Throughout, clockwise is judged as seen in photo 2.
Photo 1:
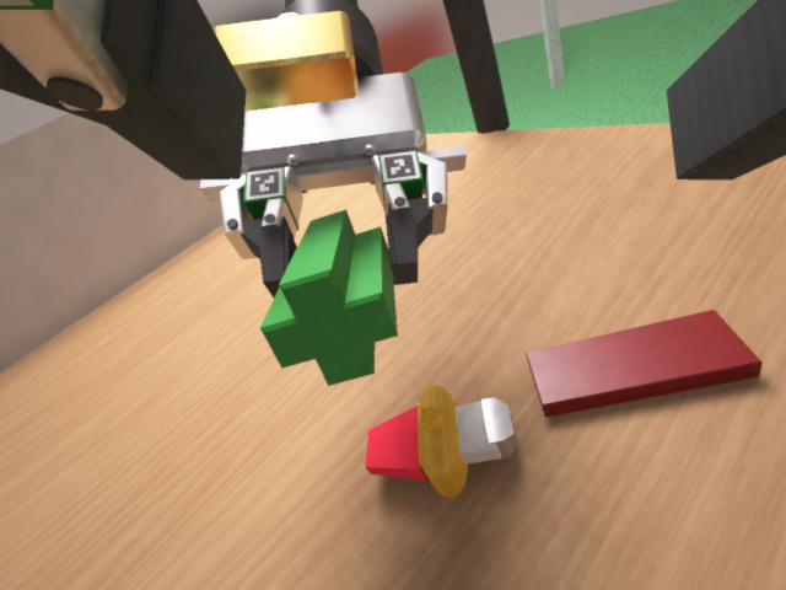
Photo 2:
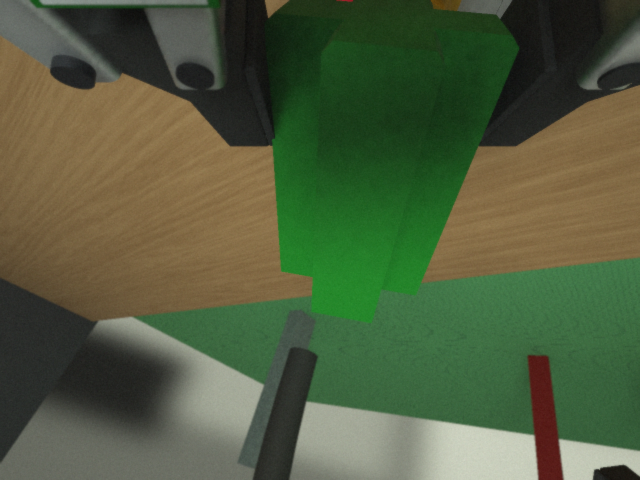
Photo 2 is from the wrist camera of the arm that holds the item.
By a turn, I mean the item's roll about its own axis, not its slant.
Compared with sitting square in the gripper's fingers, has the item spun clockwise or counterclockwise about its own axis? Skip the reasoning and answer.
Clockwise
